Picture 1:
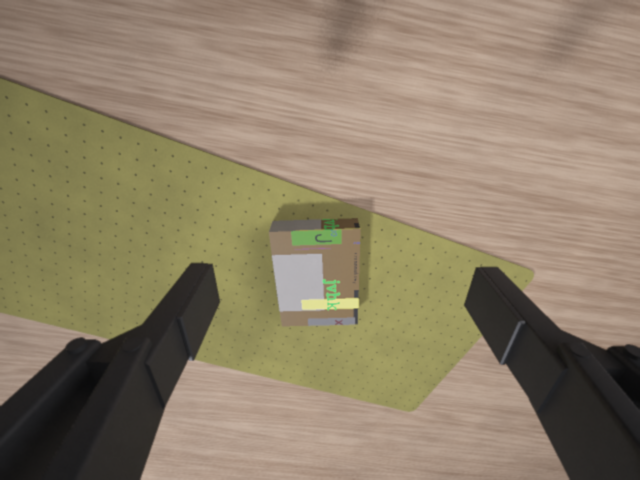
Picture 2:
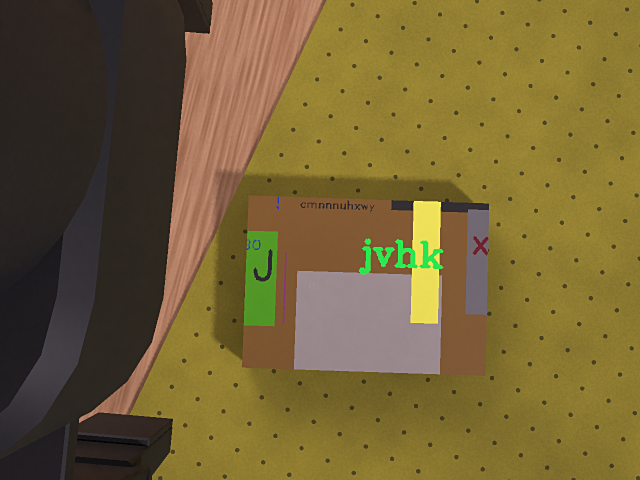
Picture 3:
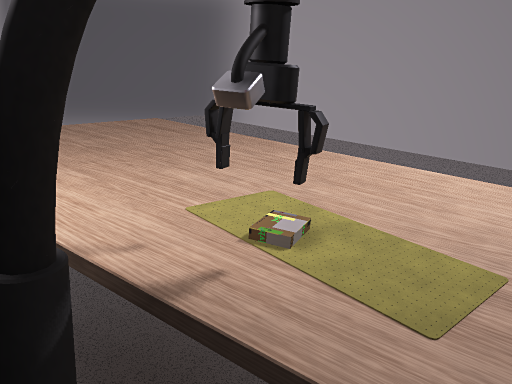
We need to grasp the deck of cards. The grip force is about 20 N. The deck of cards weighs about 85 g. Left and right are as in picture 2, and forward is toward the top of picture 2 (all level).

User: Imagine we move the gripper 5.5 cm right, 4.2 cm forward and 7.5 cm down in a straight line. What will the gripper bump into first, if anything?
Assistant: Nothing
